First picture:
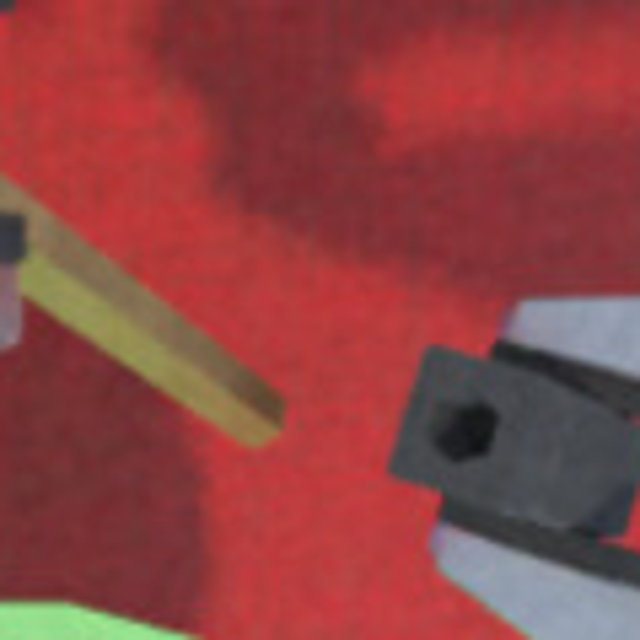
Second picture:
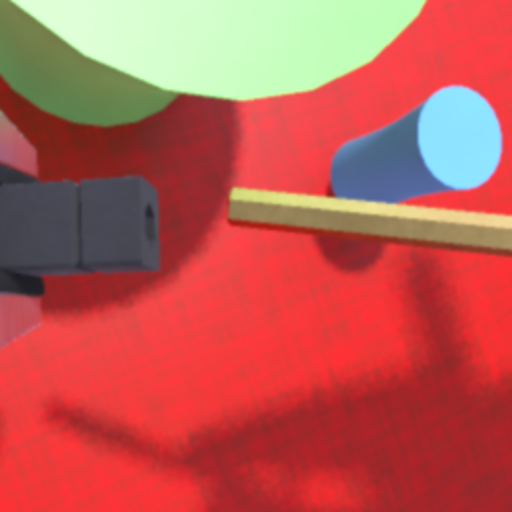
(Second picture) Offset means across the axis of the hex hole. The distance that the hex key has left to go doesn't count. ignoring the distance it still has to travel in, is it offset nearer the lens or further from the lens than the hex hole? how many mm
further from the lens, 11 mm
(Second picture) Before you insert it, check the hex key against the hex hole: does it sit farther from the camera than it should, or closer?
Farther
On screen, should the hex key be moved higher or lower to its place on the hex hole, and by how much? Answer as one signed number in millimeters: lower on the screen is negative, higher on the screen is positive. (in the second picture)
-2 mm
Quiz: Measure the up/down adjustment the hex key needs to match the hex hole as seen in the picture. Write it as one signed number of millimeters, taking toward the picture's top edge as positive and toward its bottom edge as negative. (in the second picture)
-2 mm
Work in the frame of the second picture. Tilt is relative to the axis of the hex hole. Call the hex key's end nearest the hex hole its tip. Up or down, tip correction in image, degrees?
Down 9°
